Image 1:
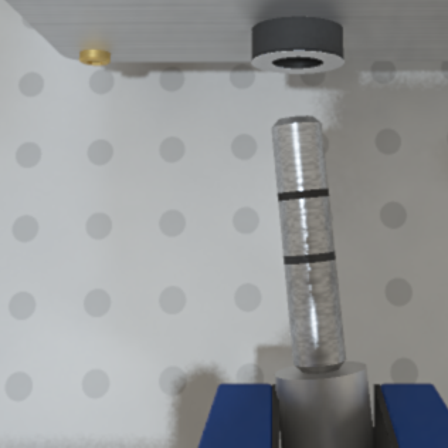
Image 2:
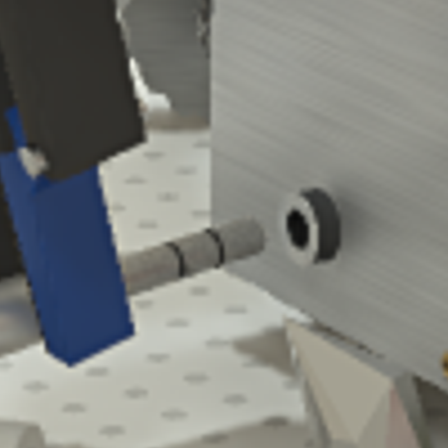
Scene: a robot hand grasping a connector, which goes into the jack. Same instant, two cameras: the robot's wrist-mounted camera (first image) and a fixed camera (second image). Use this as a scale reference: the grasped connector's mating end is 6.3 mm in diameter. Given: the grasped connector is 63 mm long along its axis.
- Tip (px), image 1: (295, 118)
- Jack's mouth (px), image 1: (297, 62)
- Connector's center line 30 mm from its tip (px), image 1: (320, 370)
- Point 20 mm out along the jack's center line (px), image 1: (298, 221)
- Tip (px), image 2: (258, 232)
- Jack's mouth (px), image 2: (298, 229)
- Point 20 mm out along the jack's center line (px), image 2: (189, 251)
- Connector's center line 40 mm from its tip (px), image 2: (46, 303)
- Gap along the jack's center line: 7.3 mm
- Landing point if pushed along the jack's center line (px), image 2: (297, 225)
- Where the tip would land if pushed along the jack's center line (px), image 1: (295, 61)
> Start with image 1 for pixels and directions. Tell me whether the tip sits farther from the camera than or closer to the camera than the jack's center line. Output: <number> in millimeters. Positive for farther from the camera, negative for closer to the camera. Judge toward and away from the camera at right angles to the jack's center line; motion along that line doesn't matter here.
-0.6
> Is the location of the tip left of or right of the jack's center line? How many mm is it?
Left, 0.3 mm
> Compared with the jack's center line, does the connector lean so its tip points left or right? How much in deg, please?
Left, 5 deg
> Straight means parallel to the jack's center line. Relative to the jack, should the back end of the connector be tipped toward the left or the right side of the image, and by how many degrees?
Toward the left side, 5 degrees
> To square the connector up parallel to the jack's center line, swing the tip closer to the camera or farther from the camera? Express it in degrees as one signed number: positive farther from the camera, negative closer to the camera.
4
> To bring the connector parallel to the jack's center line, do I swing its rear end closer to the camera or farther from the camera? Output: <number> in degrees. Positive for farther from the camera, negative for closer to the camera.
-4
